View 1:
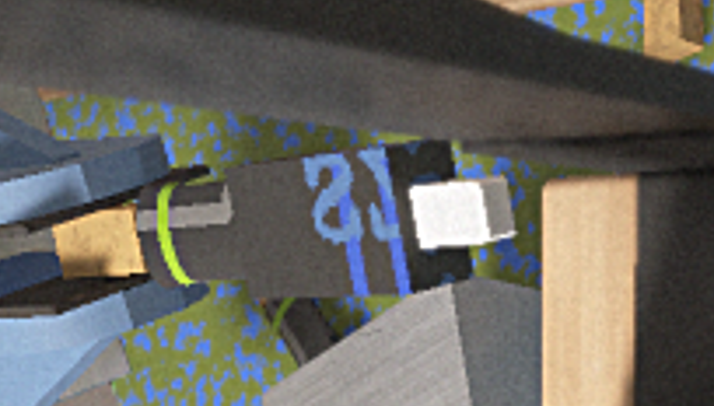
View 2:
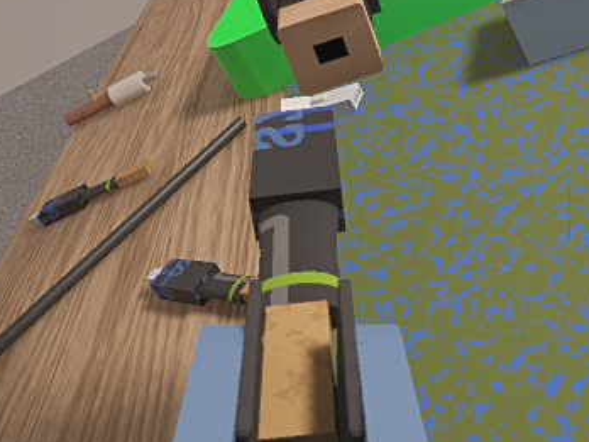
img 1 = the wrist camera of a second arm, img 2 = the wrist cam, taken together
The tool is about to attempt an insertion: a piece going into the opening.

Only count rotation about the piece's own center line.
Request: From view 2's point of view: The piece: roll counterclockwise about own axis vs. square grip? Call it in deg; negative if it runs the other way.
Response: 7

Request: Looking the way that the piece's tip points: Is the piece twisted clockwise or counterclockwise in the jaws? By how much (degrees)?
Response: counterclockwise, 7°
